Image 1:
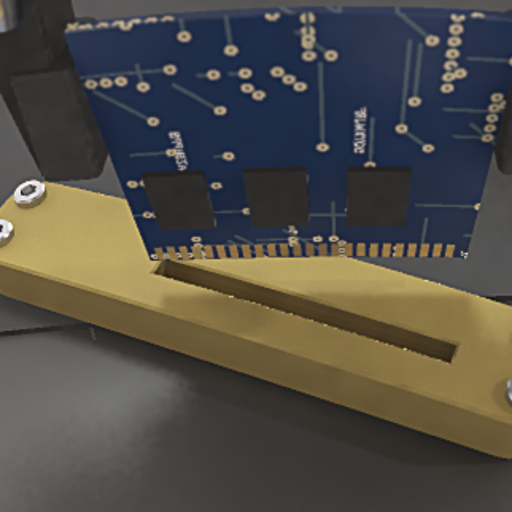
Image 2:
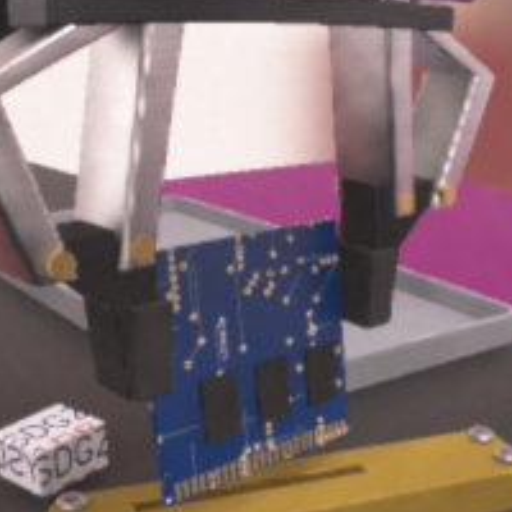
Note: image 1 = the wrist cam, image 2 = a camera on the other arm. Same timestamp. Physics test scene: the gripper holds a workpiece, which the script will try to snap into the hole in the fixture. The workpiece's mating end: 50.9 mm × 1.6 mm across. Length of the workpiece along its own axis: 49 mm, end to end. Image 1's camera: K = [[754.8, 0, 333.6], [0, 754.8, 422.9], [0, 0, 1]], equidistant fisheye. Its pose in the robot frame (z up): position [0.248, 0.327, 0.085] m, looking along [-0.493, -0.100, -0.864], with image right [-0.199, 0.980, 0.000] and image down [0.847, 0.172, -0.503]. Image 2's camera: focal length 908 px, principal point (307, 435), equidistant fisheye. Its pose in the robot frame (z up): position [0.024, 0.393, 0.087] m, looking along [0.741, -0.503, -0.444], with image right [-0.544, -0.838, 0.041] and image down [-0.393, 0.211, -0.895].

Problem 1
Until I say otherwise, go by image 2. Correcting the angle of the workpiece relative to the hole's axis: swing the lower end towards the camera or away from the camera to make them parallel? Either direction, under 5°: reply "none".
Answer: Away
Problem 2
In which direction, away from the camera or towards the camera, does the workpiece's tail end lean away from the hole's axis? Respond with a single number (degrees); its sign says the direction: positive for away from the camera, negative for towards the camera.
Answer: 7
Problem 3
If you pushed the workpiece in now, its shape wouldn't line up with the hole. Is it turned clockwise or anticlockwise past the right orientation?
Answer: It's turned anticlockwise past it.
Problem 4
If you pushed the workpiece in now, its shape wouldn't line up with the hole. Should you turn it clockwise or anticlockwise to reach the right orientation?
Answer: Turn it clockwise.
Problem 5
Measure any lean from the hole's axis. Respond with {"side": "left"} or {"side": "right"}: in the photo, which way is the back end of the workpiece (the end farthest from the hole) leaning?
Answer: {"side": "left"}
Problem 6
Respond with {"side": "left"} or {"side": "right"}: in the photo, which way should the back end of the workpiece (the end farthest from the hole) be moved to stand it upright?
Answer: {"side": "right"}
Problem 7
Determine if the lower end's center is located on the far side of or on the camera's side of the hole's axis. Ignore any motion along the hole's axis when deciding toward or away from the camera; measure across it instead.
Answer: Camera's side
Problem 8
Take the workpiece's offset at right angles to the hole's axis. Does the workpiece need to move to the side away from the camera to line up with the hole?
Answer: Yes
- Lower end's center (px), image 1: (307, 253)
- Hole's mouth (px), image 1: (298, 304)
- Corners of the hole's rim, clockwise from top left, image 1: (163, 256), (457, 343), (450, 361), (152, 272)
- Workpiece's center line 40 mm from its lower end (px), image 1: (294, 68)
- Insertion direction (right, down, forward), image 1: [0.00, 0.50, 0.86]
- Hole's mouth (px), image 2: (253, 486)
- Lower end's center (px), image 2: (263, 467)
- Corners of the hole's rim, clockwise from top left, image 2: (132, 501), (358, 463), (366, 471), (136, 510)
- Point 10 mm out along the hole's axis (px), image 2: (253, 445)
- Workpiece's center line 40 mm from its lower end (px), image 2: (246, 278)
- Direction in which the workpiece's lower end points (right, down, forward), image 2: [0.07, 0.94, 0.33]
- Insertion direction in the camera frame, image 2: [-0.04, 0.89, 0.44]
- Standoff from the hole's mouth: 7.2 mm
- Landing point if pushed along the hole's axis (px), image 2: (262, 496)
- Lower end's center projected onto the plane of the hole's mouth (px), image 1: (308, 282)
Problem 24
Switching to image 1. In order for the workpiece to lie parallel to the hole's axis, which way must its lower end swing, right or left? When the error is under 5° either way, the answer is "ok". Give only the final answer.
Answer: ok
